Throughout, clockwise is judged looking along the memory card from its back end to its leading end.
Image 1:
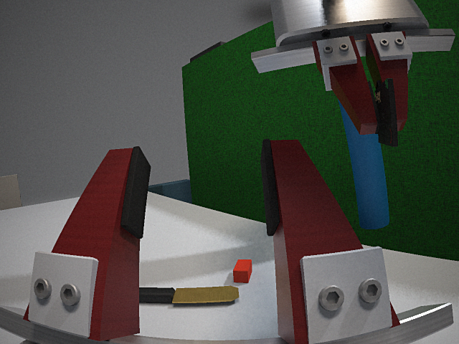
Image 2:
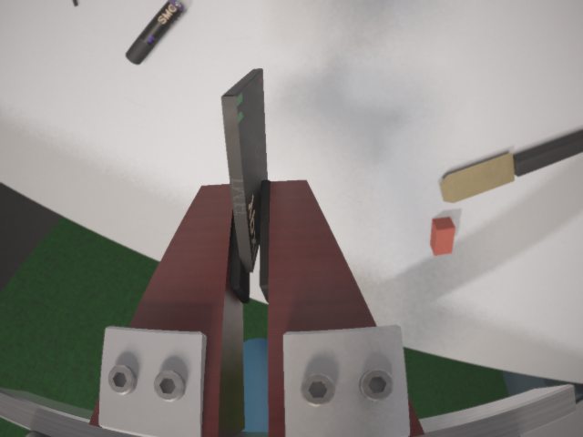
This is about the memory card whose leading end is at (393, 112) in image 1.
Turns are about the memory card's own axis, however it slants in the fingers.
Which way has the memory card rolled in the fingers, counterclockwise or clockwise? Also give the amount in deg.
Counterclockwise, 4 deg

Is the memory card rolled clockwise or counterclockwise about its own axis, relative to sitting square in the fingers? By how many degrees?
Counterclockwise, 4 deg
